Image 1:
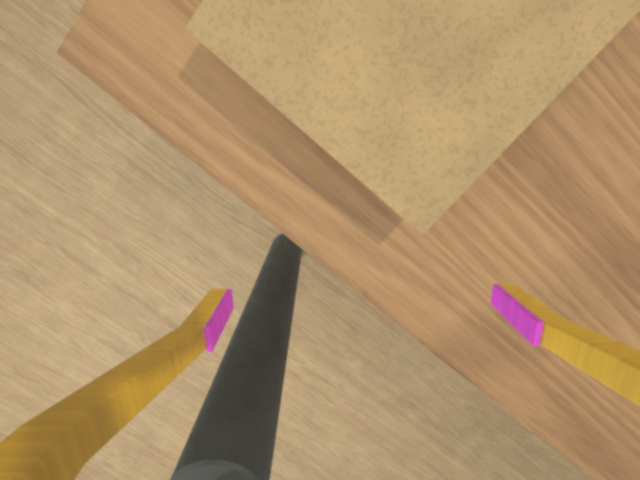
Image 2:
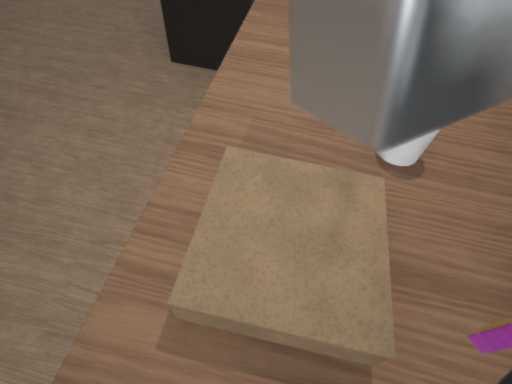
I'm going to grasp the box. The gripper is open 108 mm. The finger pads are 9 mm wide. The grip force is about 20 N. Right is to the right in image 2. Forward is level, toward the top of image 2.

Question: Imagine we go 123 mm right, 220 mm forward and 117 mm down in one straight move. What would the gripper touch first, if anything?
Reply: The box
